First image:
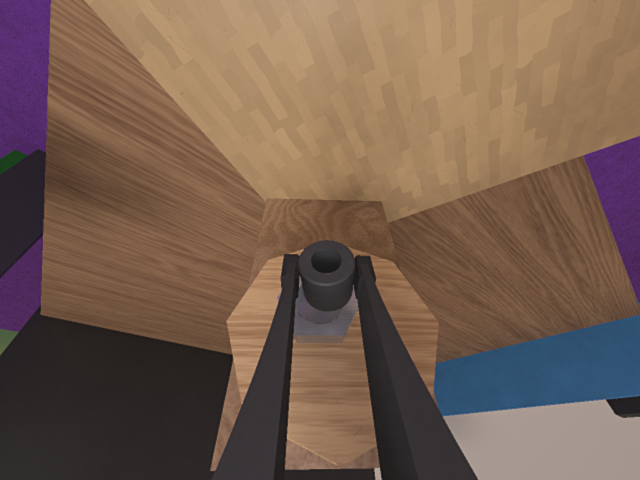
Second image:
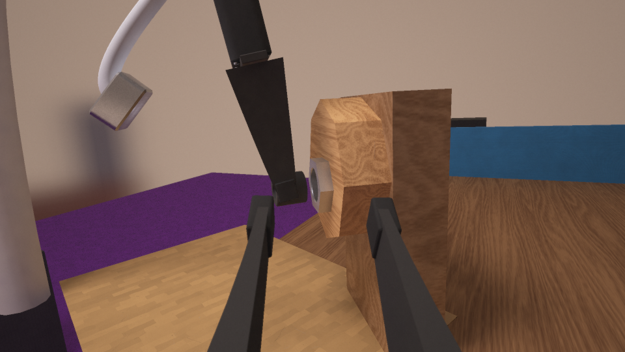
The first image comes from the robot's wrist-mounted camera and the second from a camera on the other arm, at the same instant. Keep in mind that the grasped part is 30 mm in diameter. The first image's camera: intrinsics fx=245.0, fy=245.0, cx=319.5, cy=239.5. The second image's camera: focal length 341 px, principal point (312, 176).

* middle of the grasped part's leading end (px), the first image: (327, 288)
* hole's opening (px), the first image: (319, 298)
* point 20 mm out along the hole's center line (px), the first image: (321, 281)
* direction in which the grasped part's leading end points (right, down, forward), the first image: [0.05, 0.67, 0.74]
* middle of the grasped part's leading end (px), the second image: (303, 186)
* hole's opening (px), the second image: (314, 185)
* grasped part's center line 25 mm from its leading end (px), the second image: (277, 190)
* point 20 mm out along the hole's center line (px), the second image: (293, 187)
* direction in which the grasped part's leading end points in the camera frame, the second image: [0.95, -0.13, 0.27]
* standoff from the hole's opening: 9.7 mm
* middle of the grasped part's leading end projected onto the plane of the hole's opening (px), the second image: (313, 185)
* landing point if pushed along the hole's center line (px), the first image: (326, 296)
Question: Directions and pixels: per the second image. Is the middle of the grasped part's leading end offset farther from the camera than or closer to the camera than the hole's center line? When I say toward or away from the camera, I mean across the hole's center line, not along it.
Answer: farther
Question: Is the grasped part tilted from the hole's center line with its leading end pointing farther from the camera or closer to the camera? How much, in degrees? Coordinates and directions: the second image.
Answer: farther, 5°
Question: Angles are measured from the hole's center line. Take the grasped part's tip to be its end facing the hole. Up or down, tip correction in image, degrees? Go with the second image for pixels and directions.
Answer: Down 2°
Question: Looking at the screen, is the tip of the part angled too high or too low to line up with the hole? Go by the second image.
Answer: Too high
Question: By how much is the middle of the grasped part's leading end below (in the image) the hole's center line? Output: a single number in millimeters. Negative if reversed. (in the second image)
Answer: +0.4
